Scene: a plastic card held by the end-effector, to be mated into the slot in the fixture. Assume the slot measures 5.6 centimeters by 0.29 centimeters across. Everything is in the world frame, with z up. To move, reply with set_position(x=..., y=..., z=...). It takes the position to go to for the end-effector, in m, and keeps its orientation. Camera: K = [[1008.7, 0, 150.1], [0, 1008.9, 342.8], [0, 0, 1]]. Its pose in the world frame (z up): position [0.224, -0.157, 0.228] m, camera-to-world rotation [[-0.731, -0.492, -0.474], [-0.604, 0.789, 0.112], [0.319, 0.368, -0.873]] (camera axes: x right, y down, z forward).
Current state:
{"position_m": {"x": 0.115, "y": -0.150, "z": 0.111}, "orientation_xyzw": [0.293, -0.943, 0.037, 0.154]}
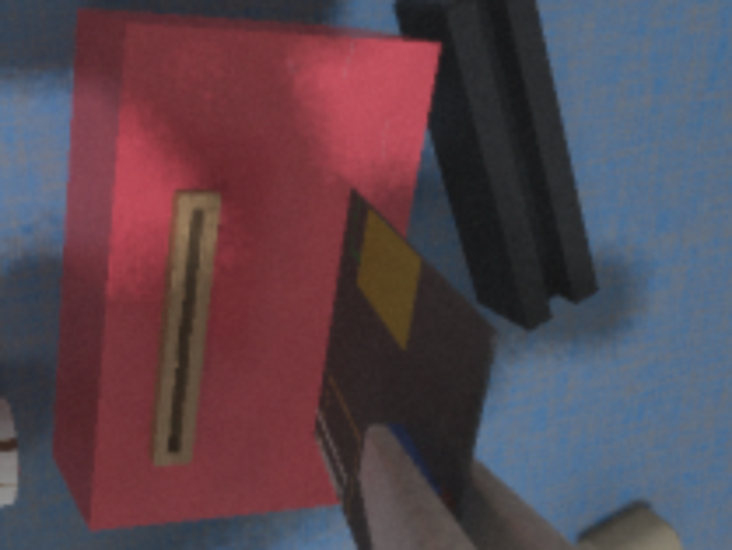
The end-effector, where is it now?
{"x": 0.115, "y": -0.150, "z": 0.111}
